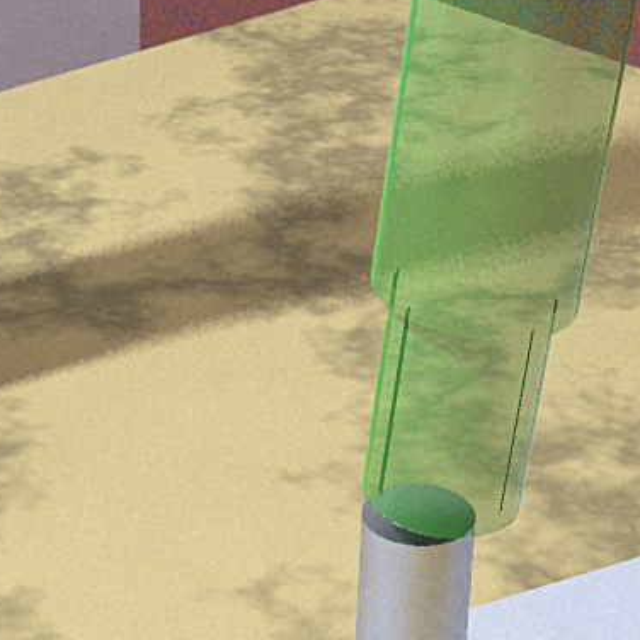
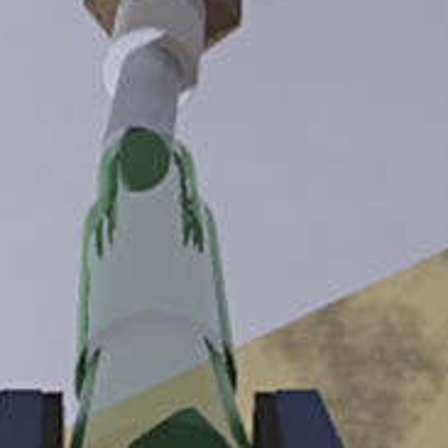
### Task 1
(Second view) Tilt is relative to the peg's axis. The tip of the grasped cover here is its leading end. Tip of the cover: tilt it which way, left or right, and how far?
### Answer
5° to the right

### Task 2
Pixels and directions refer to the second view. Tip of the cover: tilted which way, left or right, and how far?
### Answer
5° to the left

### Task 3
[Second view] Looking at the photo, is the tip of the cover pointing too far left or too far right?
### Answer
It's pointing too far left.

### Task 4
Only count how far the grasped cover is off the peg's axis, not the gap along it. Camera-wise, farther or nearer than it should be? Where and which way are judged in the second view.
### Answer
Farther

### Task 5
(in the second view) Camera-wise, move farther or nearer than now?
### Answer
Nearer

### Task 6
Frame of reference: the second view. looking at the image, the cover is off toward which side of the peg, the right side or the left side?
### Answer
the right side

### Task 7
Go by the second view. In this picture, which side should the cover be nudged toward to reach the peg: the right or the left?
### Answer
It should be nudged toward the left.

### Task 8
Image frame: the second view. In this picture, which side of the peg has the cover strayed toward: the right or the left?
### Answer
It has strayed toward the right.
